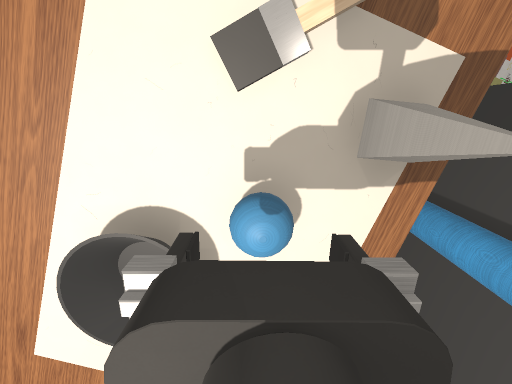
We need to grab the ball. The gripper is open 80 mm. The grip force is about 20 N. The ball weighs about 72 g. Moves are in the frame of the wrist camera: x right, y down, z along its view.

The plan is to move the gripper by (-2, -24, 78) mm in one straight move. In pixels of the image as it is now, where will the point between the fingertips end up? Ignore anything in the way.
(260, 201)

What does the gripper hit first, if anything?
Nothing

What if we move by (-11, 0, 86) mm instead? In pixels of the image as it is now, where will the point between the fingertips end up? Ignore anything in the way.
(250, 226)

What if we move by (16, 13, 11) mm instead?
(288, 262)
